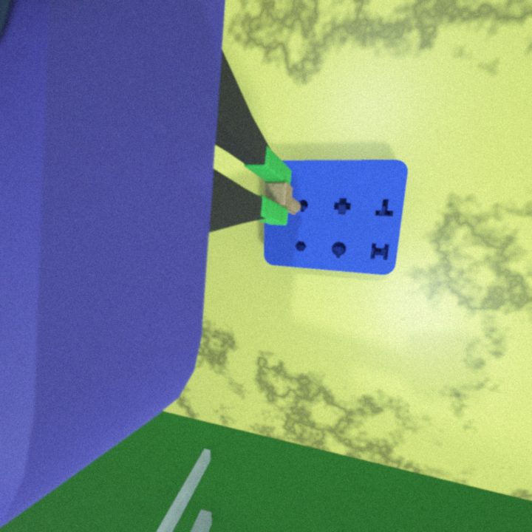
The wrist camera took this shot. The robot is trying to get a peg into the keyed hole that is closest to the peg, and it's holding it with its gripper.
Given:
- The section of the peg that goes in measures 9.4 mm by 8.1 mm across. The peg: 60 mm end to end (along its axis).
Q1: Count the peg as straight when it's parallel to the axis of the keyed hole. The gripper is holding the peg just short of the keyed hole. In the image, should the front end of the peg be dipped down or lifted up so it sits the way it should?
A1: up

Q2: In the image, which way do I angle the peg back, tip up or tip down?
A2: Tip up
